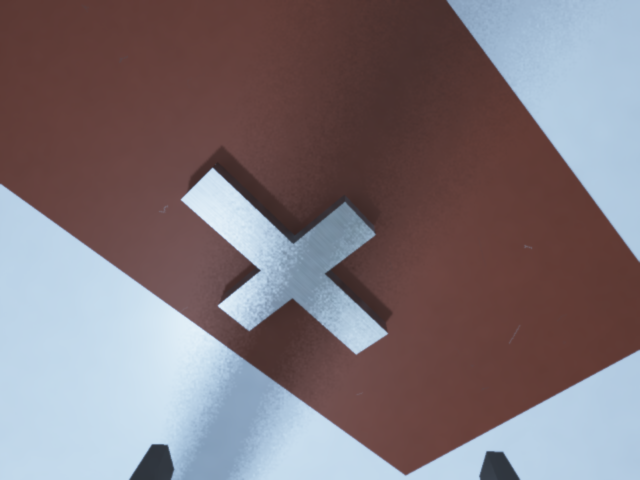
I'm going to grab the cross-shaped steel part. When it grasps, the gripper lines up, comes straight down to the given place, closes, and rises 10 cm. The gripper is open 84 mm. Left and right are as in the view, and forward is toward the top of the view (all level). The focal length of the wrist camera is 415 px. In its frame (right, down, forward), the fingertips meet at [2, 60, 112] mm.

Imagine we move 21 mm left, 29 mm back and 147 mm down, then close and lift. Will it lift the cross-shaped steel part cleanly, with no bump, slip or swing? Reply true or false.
true

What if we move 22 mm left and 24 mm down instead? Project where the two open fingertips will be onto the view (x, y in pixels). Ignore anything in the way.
[128, 386] and [387, 391]

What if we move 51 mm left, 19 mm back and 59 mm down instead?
[107, 352] and [306, 355]

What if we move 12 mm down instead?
[185, 419] and [469, 425]
